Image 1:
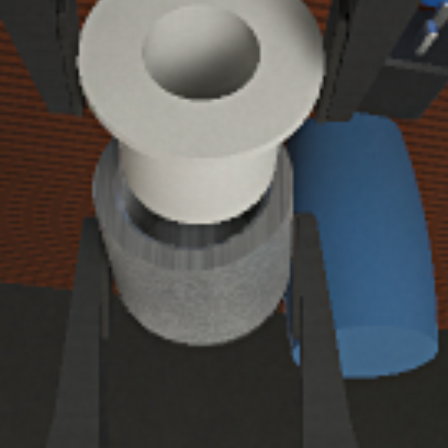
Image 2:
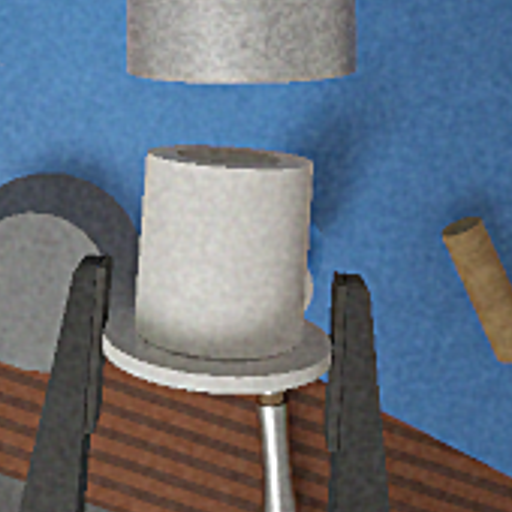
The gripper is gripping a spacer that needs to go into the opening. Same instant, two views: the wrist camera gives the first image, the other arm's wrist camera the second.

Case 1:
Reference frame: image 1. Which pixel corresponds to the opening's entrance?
[192, 181]
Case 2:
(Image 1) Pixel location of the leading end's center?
[198, 154]
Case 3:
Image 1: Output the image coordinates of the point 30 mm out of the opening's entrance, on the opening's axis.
[179, 67]
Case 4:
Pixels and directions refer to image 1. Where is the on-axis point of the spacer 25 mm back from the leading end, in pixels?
[200, 61]
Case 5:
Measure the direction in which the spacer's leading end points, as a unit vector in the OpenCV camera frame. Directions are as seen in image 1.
[0.00, 0.52, 0.86]
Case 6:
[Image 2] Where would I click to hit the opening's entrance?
[241, 68]
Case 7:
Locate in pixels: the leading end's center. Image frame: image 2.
[230, 156]
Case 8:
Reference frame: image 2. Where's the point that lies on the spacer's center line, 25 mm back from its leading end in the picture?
[218, 330]
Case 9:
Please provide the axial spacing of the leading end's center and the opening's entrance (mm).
12.5 mm
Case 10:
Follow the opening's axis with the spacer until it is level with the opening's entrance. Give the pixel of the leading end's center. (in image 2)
[229, 71]
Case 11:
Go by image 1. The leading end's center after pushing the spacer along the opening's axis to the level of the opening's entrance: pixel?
[202, 196]
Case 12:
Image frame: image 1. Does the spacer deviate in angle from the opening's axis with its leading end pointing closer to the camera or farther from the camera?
Farther
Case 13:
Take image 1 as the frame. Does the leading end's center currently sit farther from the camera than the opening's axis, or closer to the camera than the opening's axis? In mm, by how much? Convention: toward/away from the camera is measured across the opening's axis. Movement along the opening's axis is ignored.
Closer, 3.4 mm
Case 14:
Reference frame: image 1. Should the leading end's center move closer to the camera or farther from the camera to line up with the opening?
Farther
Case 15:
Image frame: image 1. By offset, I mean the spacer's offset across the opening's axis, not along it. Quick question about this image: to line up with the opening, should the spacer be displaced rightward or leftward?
It should be displaced leftward.
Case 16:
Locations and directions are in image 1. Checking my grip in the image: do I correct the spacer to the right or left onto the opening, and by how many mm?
Left, 1.4 mm
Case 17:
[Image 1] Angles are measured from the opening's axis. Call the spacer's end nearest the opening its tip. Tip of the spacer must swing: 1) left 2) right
2
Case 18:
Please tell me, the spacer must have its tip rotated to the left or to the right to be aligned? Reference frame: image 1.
To the right.
